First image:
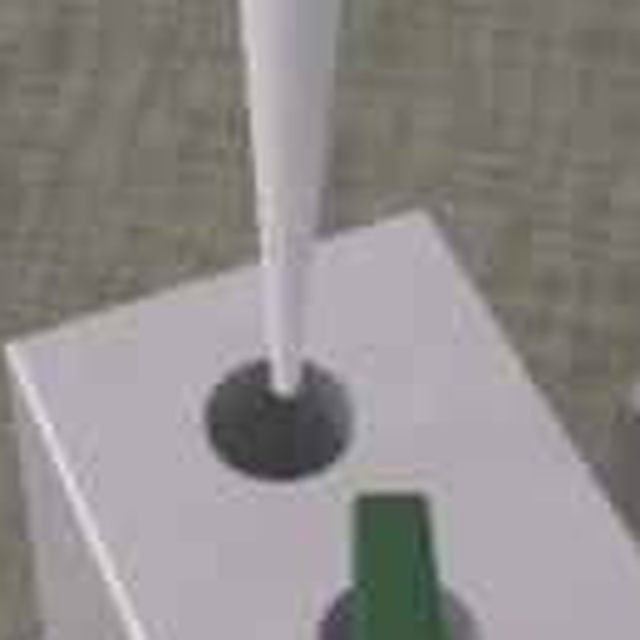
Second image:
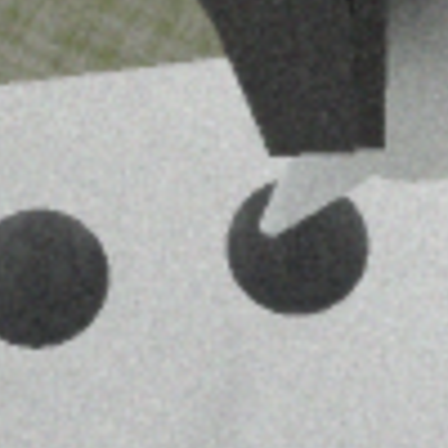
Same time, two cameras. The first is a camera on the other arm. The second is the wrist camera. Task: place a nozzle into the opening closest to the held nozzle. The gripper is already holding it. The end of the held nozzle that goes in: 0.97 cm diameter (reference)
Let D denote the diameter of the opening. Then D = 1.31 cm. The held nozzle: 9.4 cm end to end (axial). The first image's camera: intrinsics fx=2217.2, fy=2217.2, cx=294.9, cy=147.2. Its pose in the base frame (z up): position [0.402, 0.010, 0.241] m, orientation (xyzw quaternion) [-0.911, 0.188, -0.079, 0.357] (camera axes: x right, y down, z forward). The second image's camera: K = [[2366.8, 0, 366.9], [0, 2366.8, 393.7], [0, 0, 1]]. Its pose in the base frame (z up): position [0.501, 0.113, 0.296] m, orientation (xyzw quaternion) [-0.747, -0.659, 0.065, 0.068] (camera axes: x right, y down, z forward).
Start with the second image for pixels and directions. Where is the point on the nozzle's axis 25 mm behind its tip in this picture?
(324, 164)

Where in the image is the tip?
(271, 225)

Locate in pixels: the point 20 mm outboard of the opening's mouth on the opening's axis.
(288, 185)

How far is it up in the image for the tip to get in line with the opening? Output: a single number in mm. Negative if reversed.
-0.1

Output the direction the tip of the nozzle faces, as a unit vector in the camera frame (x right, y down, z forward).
[-0.20, 0.12, 0.97]

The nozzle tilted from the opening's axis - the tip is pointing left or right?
Left

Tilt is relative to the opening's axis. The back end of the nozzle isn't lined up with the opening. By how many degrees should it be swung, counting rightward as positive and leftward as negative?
-12°

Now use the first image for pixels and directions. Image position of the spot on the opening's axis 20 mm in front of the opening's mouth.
(281, 267)

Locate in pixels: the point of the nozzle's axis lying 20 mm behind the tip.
(288, 188)

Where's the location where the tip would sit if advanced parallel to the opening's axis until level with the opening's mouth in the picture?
(285, 437)

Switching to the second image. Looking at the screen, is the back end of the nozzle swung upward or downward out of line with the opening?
downward

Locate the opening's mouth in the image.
(297, 246)

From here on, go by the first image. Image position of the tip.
(285, 387)

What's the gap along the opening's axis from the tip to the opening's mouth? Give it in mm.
7.0 mm

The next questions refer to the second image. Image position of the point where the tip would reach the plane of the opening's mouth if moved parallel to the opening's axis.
(275, 244)

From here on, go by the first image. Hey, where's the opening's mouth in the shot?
(279, 418)

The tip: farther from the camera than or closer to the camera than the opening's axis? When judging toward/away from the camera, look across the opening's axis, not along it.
Closer

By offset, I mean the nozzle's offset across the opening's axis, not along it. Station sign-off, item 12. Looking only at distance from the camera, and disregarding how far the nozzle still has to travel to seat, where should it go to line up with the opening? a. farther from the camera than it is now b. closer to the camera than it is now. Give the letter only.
a

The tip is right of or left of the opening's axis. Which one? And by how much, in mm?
0.5 mm right
